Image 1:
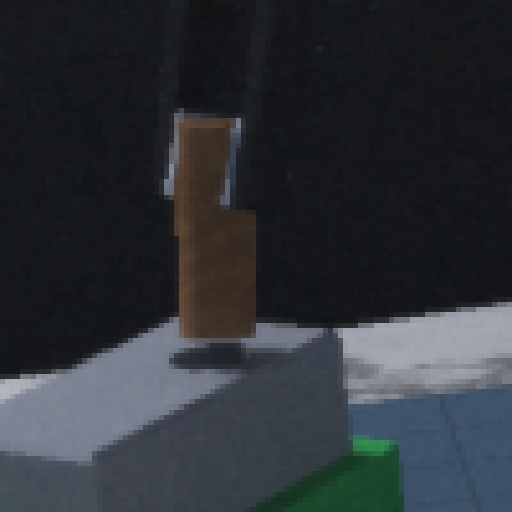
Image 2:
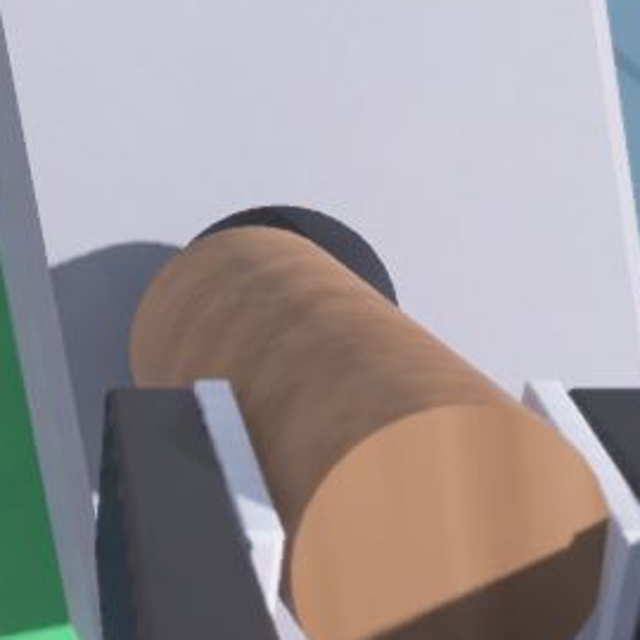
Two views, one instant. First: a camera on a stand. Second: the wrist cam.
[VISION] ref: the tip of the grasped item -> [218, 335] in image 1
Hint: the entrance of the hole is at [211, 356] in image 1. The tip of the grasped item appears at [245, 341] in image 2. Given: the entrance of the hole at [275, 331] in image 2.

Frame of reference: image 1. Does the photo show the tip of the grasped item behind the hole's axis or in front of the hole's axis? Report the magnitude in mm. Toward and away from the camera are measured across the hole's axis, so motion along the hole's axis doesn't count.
in front, 2.4 mm
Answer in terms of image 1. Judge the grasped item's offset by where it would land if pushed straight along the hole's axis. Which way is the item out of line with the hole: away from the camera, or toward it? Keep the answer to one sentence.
It is out of line toward the camera.
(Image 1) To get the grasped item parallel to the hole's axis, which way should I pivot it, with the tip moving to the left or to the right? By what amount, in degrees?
right, 6 degrees
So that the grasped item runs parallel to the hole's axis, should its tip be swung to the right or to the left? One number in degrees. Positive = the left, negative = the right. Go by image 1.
-6
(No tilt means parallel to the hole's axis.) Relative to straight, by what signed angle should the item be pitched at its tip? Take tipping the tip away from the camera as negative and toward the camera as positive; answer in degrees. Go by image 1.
-9°
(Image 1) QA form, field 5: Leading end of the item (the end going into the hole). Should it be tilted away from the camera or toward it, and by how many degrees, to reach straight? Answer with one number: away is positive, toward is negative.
9°
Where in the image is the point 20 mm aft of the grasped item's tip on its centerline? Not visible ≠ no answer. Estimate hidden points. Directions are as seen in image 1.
[216, 246]
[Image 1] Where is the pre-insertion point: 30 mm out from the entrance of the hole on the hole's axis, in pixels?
[195, 228]
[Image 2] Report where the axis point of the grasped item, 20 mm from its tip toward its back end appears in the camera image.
[316, 416]
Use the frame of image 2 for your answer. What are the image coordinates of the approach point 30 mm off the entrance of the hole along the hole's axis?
[369, 366]
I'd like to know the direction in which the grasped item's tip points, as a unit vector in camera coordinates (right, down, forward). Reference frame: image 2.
[-0.06, -0.34, 0.94]
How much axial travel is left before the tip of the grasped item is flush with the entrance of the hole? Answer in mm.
5.4 mm
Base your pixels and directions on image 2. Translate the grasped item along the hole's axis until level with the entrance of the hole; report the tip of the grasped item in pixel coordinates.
[232, 336]
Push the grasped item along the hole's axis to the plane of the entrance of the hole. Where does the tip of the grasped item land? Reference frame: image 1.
[221, 358]
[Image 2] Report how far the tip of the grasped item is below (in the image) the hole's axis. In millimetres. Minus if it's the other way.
0.4
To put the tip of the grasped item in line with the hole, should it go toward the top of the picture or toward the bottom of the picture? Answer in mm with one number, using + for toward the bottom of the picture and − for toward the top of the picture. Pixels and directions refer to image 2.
-0.4
